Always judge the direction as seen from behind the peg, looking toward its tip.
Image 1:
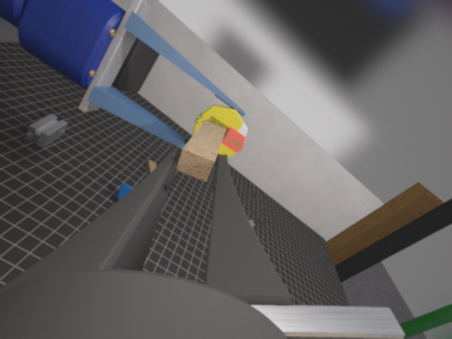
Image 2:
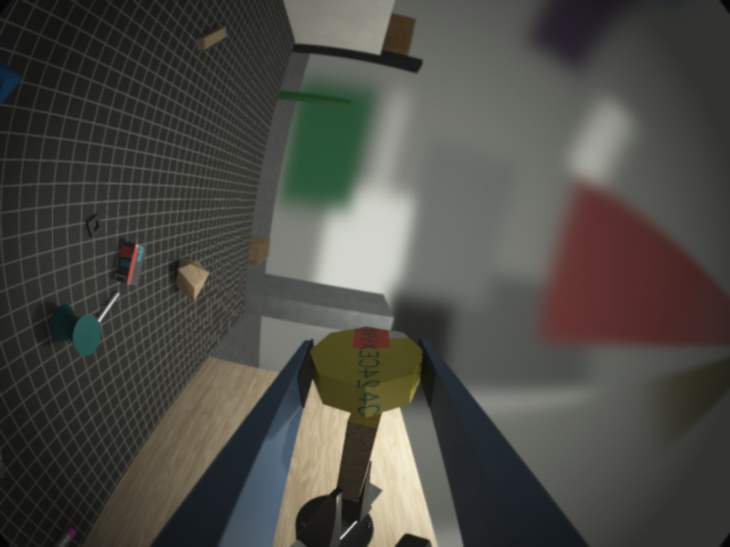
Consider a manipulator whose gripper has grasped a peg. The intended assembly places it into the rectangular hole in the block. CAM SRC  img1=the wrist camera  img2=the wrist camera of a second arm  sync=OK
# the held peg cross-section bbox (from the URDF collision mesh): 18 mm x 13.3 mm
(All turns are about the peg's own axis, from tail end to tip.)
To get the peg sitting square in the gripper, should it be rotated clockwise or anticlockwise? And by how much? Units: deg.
Anticlockwise, 21.0°
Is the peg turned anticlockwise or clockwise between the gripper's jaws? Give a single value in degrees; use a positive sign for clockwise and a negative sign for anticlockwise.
21.0
